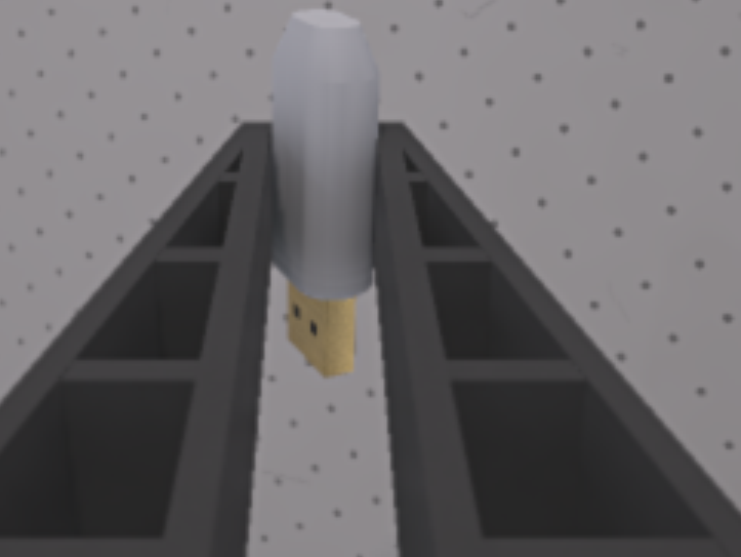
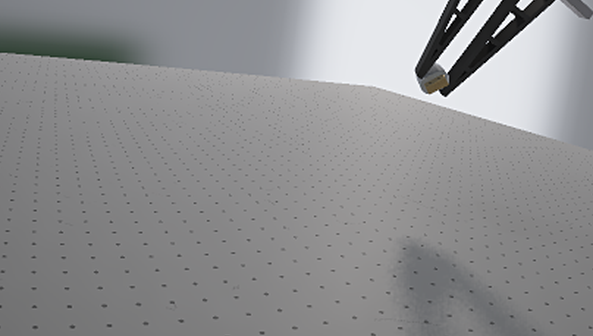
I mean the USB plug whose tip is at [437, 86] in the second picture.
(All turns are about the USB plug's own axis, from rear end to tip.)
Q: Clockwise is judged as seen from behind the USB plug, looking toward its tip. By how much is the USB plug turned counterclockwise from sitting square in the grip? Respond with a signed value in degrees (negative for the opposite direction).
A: 26

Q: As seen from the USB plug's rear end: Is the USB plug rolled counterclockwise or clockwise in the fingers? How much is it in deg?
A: 26 degrees counterclockwise

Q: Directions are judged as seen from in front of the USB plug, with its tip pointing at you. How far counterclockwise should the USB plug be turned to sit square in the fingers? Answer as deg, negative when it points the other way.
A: 26

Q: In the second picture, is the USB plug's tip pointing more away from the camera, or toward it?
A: Toward

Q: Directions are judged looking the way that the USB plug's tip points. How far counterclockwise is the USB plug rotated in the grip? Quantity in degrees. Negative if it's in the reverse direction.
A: 26
